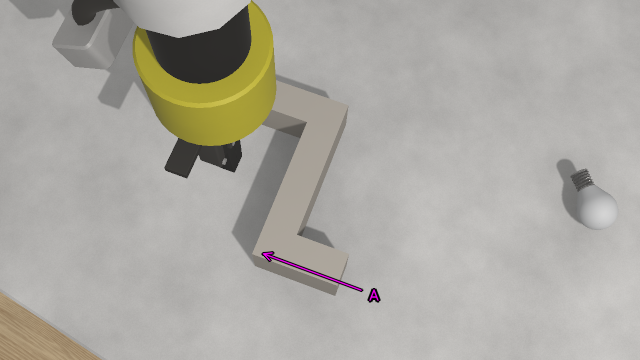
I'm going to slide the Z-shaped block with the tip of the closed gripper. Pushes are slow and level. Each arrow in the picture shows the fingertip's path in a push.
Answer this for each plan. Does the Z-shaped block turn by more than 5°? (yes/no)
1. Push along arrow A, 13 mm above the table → yes
